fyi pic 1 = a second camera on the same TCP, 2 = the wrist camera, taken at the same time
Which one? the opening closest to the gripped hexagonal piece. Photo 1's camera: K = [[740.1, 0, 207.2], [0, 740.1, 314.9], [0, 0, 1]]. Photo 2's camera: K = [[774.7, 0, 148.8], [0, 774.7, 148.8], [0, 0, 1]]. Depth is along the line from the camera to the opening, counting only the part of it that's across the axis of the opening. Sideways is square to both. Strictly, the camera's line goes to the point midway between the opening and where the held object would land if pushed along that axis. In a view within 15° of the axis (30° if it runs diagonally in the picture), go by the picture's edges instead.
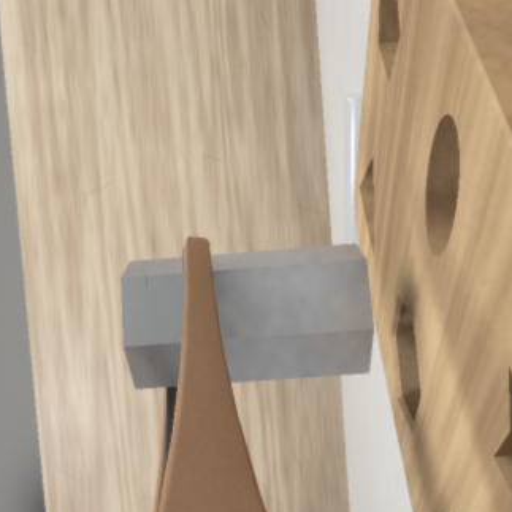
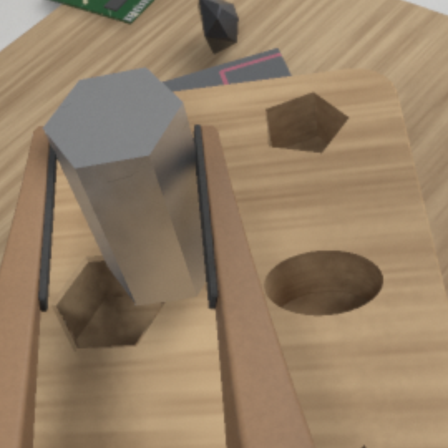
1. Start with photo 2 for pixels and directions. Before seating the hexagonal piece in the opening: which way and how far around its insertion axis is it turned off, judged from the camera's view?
counterclockwise 4°

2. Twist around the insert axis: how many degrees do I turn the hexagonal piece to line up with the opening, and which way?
4°, clockwise
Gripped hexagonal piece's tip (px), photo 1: (362, 307)
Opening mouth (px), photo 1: (404, 362)
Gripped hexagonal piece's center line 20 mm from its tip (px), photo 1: (264, 314)
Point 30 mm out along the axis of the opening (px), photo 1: (265, 371)
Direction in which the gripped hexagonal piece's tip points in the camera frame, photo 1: [1.00, -0.07, -0.06]
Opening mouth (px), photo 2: (109, 299)
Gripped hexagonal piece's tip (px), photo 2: (164, 257)
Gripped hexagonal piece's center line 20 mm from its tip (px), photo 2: (145, 204)
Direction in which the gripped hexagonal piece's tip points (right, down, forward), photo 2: [0.22, 0.66, 0.72]
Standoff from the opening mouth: 9.6 mm
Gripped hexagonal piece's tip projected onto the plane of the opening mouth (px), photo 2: (172, 279)
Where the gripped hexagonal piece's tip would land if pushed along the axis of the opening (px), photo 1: (409, 303)
